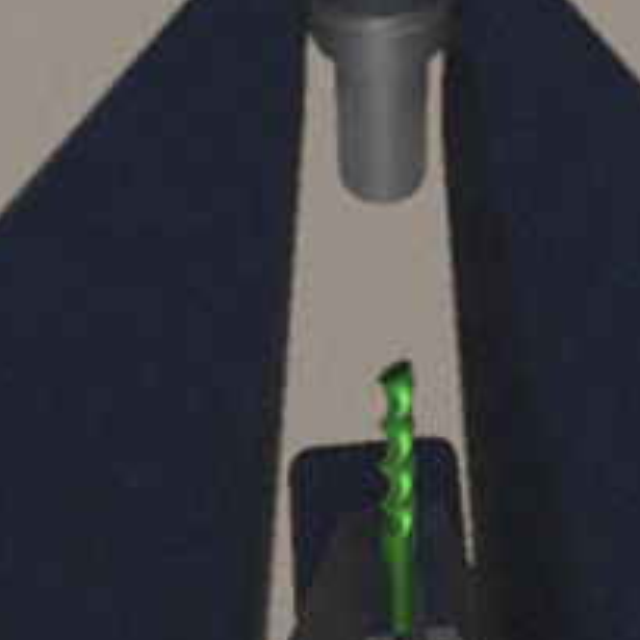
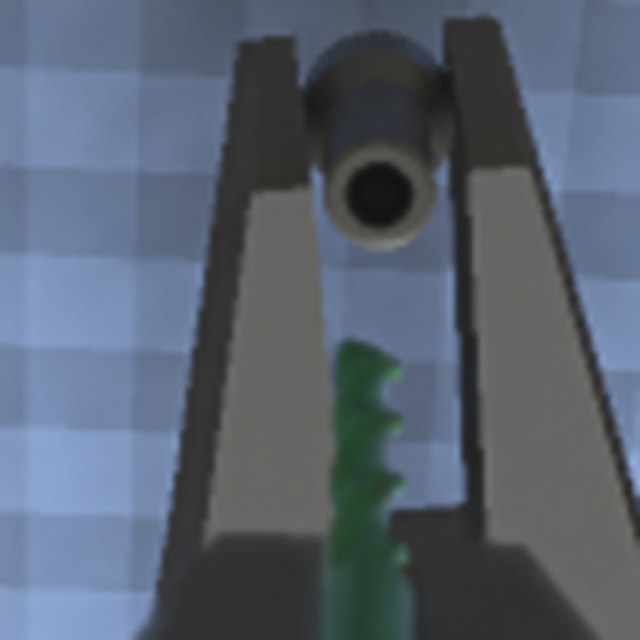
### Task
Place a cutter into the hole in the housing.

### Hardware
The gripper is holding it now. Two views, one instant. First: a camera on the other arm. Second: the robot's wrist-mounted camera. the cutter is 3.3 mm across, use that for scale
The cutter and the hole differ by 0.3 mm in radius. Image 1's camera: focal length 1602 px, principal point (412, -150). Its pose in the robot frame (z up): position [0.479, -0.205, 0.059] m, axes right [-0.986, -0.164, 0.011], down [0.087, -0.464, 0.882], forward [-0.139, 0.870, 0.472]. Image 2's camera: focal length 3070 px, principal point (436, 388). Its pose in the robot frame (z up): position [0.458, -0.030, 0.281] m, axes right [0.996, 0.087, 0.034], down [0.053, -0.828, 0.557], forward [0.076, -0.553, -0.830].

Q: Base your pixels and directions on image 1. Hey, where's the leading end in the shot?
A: (395, 371)
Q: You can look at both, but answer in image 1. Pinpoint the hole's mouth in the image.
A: (382, 170)
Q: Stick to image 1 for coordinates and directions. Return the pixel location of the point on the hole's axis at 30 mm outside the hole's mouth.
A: (385, 379)
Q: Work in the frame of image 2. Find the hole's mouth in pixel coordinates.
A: (379, 195)
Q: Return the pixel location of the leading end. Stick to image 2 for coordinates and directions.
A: (368, 359)
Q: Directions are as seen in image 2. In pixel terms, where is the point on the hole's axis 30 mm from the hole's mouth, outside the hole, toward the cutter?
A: (385, 362)
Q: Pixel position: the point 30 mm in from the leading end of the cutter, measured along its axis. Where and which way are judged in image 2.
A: (365, 592)
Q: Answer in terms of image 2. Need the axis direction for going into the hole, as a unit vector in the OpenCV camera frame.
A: [-0.03, -0.32, 0.95]
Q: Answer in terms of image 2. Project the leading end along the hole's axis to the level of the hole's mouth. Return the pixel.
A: (366, 206)
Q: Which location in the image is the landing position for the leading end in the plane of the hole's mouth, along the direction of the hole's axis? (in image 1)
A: (393, 176)
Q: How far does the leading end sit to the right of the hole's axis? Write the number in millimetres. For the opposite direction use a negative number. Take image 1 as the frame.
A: 0.8
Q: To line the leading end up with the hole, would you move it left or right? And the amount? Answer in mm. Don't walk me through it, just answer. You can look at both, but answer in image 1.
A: Left, 0.8 mm
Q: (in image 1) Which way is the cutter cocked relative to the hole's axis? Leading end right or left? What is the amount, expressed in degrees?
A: 0°
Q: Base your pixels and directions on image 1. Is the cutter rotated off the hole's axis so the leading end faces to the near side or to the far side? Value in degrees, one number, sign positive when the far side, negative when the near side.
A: -1
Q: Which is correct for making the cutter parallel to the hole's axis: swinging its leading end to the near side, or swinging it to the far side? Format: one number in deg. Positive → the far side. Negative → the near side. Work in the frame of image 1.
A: 1
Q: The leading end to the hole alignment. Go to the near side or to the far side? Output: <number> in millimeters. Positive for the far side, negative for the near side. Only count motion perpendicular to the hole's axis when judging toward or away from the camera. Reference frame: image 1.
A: 0.6
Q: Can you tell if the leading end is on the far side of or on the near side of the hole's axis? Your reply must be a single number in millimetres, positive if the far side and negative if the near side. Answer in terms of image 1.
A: -0.6
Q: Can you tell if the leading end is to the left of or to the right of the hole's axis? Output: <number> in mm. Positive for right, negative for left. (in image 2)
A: -0.7
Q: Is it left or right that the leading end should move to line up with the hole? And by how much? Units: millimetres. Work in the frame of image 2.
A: Right, 0.7 mm
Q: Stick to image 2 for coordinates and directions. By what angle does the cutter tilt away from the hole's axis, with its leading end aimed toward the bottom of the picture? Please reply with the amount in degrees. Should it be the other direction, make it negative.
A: 1
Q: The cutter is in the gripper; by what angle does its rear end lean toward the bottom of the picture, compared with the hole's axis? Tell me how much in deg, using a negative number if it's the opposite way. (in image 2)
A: -1
